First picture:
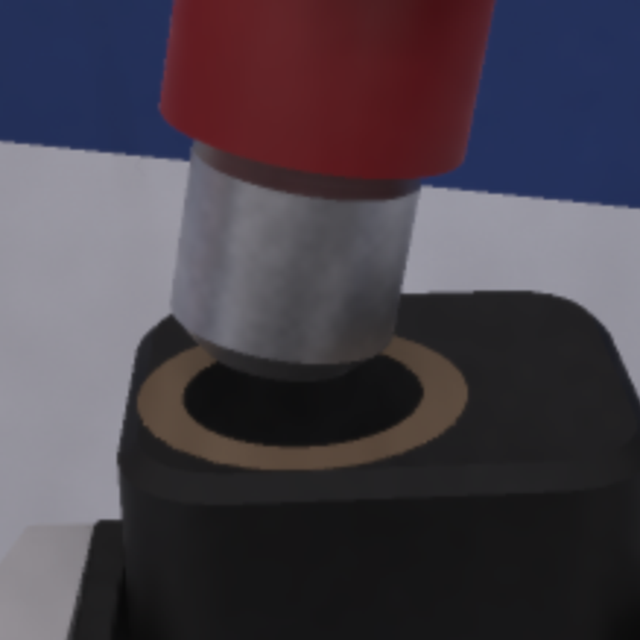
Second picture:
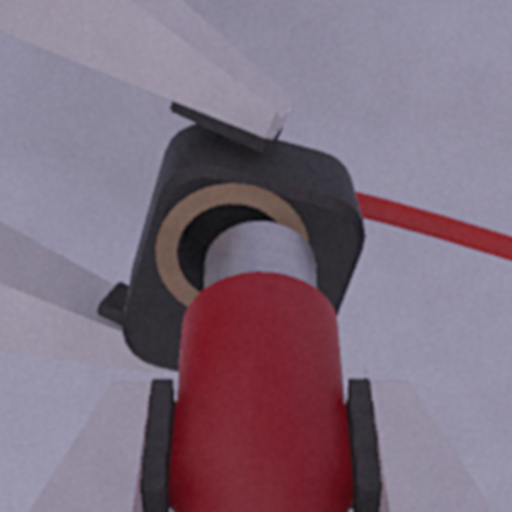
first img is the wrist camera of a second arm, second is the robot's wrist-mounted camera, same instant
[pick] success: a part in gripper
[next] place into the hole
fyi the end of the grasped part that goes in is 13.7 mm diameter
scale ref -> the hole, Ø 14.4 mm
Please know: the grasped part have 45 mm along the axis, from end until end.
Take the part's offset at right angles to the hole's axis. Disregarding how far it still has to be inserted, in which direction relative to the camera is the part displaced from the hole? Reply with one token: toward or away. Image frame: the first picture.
away
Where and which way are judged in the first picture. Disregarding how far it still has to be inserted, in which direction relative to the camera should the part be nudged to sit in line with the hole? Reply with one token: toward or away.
toward
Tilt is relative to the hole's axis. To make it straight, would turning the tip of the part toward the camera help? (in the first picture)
No
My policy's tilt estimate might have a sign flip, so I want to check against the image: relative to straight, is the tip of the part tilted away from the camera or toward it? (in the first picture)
The tip is tilted toward the camera.
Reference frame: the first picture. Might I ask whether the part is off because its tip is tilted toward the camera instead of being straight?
Yes
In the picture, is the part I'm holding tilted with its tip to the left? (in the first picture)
Yes
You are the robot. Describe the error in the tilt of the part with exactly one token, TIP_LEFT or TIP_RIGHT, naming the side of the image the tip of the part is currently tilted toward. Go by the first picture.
TIP_LEFT
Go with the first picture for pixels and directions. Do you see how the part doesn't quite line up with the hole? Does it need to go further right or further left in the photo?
It needs to go further right.
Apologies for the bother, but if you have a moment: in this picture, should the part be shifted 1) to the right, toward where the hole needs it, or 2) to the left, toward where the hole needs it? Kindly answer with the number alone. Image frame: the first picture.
1
